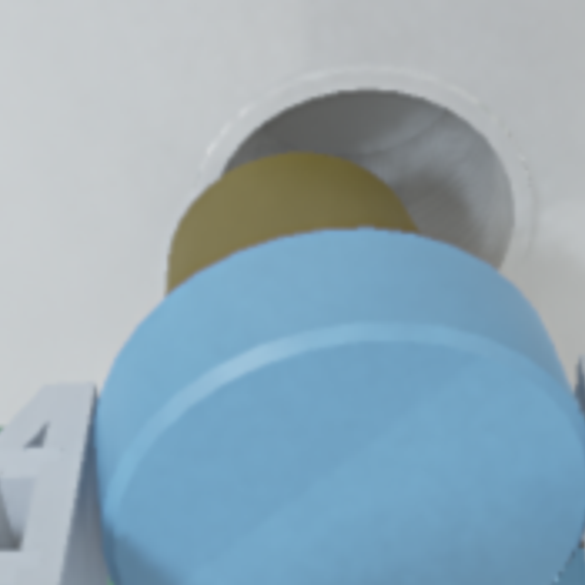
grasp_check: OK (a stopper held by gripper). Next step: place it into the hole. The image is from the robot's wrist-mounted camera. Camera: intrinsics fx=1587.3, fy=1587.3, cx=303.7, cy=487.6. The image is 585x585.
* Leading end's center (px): (291, 261)
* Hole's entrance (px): (361, 226)
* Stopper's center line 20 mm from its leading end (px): (320, 384)
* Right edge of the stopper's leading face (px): (414, 246)
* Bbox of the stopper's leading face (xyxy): [167, 152, 413, 360]
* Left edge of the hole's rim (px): (209, 234)
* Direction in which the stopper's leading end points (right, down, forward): [-0.14, -0.68, 0.72]
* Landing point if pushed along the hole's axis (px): (291, 252)
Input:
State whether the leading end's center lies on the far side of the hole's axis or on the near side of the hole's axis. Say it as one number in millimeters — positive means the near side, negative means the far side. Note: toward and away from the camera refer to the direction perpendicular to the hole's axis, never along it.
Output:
-3
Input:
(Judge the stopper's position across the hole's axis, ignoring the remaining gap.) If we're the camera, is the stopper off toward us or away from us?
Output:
away from us
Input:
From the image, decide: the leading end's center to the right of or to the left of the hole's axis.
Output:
Left
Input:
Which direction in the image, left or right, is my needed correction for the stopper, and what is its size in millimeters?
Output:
Right, 7 mm
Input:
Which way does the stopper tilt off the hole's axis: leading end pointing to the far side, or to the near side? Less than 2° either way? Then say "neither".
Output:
neither
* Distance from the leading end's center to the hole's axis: 8 mm
